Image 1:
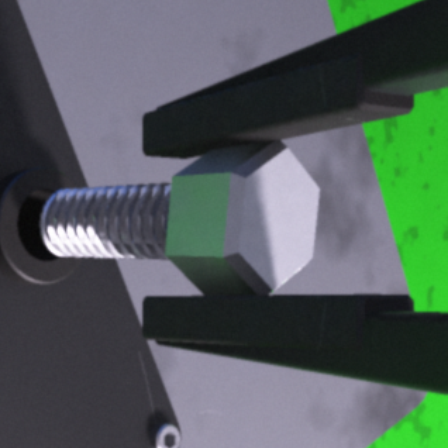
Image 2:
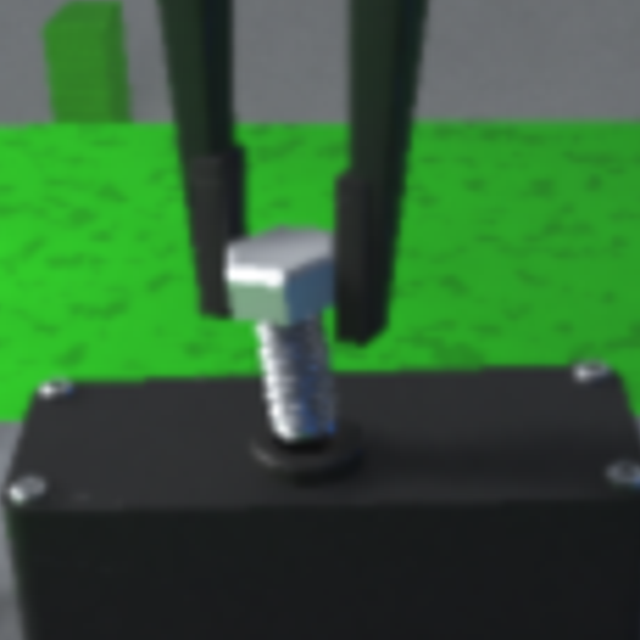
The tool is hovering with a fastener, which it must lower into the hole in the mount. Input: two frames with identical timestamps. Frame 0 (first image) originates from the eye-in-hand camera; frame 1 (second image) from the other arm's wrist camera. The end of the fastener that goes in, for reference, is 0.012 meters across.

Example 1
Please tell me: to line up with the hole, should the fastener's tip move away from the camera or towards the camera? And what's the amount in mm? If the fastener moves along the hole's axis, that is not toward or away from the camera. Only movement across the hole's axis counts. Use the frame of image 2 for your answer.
0 mm
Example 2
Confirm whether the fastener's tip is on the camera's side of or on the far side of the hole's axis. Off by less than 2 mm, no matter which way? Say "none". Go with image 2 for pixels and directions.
none
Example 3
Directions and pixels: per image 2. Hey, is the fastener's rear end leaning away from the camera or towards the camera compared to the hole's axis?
Towards
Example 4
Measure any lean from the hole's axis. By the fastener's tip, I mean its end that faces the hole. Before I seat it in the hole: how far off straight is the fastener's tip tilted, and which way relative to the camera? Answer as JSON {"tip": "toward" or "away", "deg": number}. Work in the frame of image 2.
{"tip": "away", "deg": 2}
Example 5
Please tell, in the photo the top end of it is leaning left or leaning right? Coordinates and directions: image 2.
left
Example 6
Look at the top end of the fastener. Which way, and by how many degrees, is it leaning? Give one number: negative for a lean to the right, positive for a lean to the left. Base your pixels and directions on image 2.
+6°
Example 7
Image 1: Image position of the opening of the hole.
[46, 225]
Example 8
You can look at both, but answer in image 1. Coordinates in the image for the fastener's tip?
[63, 222]
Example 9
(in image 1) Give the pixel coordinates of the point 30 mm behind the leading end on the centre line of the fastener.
[242, 220]
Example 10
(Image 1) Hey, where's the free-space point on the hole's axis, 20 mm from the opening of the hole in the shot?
[143, 213]
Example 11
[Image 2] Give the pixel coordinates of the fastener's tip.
[307, 421]
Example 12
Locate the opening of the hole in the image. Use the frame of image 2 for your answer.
[307, 437]
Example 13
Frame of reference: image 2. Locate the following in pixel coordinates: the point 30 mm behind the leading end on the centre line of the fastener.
[283, 274]
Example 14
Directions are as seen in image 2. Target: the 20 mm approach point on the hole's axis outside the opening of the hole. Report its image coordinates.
[304, 340]
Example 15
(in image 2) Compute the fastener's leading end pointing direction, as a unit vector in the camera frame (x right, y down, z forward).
[0.20, 0.81, 0.55]
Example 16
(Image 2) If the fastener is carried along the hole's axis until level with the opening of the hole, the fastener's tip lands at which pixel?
[307, 438]
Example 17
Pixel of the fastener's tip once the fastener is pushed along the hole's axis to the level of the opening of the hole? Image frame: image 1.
[47, 224]
